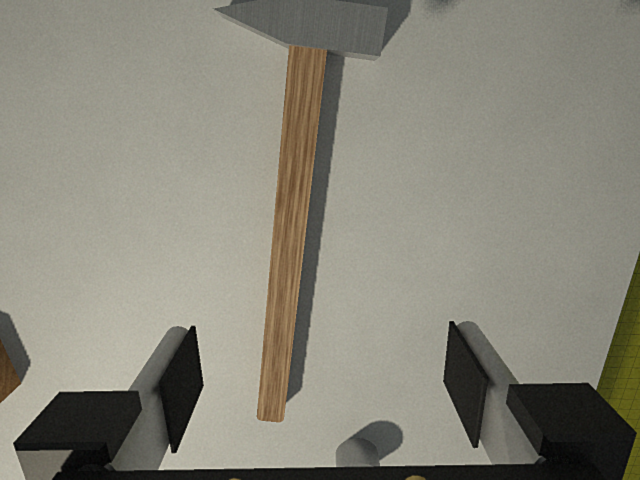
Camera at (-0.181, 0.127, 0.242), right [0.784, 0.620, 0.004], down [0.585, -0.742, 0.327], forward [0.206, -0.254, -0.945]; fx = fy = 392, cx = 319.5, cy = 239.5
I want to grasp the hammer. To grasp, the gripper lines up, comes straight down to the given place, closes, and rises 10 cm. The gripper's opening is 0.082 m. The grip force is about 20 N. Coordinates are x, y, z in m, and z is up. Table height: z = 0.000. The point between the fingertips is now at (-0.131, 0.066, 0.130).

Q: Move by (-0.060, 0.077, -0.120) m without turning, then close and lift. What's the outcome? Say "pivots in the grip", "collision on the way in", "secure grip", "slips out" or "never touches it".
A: secure grip
